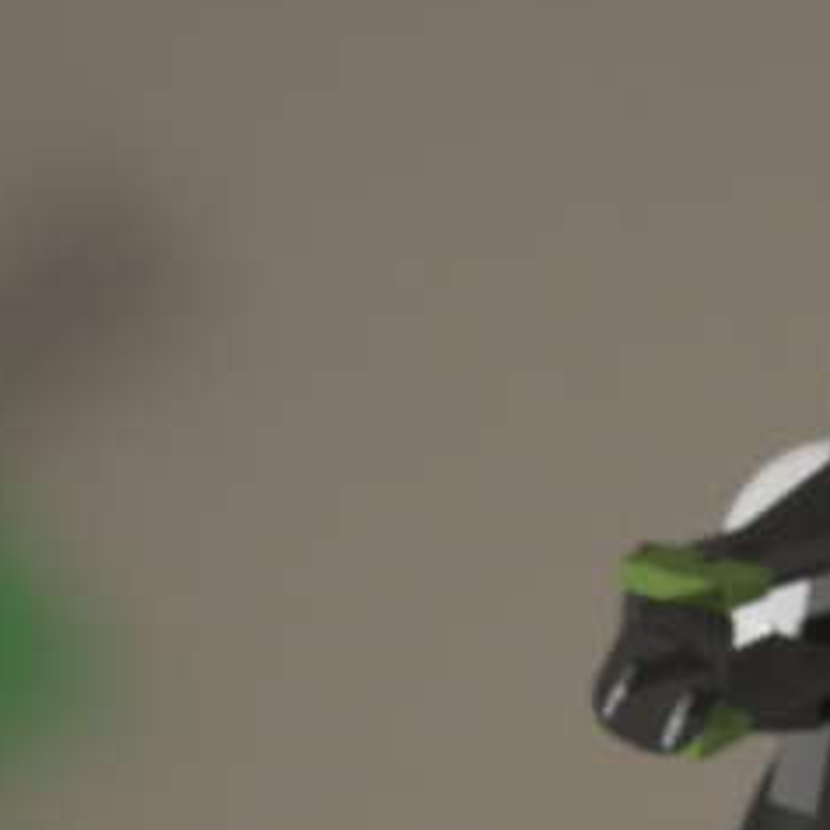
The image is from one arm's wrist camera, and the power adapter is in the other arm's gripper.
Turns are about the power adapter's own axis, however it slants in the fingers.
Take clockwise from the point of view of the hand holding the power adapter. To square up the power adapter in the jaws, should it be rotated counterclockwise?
no
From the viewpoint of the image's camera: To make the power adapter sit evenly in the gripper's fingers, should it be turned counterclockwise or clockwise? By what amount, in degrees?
17.3 deg counterclockwise
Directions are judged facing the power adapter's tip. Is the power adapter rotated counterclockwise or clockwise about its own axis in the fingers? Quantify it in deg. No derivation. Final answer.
17.3 deg clockwise
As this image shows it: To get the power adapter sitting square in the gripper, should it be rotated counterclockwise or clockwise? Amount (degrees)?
17.3 deg counterclockwise
